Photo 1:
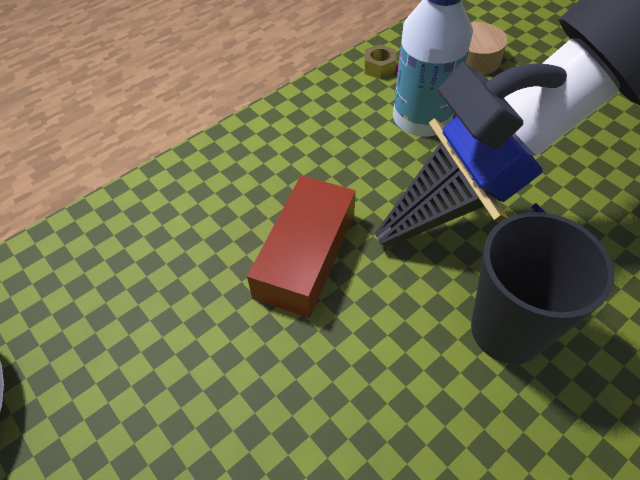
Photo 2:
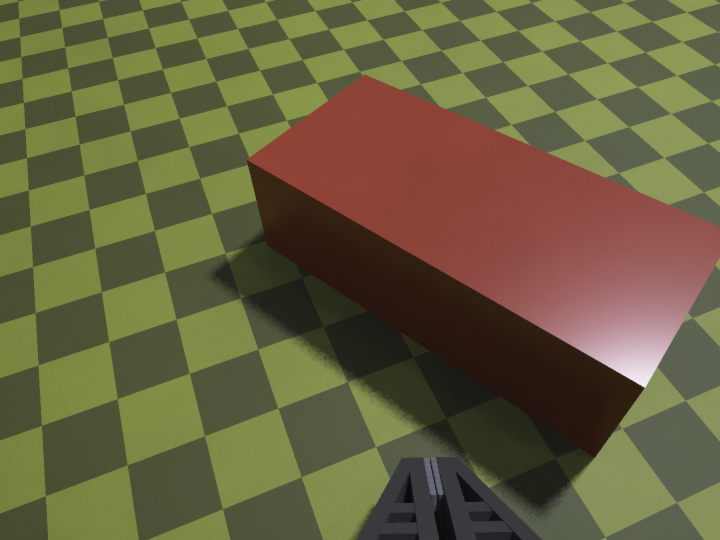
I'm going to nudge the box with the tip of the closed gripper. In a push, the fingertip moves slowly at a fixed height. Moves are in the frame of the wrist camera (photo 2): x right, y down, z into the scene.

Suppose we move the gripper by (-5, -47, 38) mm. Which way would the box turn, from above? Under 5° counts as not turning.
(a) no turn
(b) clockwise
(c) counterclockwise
b

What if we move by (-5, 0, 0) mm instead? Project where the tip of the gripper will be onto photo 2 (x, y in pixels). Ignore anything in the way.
(404, 480)
